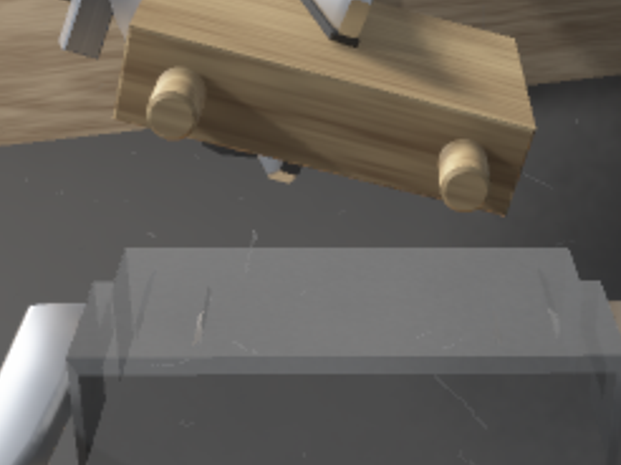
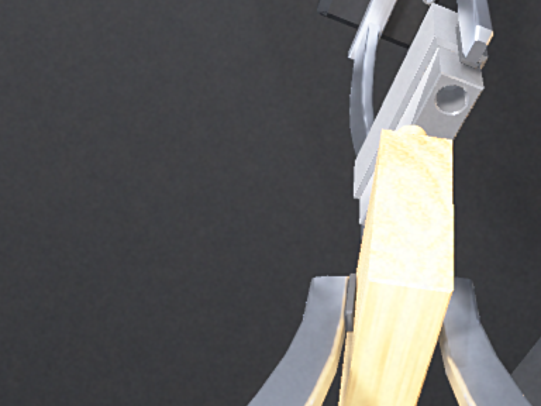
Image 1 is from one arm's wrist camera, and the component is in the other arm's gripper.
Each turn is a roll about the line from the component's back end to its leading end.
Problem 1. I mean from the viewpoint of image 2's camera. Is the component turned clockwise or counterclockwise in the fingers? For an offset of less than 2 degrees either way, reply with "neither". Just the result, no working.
clockwise
